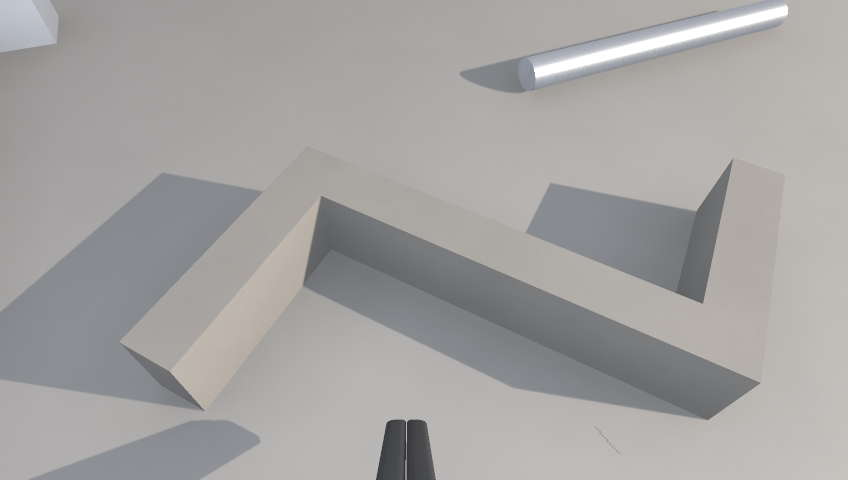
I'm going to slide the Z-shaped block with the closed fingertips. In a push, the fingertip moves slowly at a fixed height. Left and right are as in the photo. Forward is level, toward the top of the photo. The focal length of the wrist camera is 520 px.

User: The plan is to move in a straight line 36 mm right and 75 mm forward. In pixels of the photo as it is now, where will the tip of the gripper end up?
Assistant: (513, 214)

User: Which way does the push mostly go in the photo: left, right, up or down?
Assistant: up

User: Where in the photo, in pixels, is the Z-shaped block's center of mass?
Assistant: (493, 273)

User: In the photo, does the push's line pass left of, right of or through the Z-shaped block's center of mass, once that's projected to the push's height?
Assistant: Through it

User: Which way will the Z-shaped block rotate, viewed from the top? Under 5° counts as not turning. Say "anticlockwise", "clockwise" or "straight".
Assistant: straight

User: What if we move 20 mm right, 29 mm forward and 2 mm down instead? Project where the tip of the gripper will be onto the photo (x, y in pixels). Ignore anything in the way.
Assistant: (474, 333)

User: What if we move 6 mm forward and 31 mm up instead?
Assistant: (407, 360)
